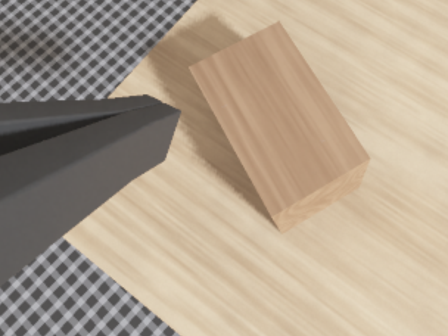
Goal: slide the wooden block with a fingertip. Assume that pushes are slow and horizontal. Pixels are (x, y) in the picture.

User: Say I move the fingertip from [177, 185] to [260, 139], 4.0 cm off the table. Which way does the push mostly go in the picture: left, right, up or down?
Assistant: right

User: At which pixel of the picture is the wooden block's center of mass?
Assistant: [280, 132]

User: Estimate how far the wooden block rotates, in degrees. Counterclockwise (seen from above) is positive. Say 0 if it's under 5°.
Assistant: 0
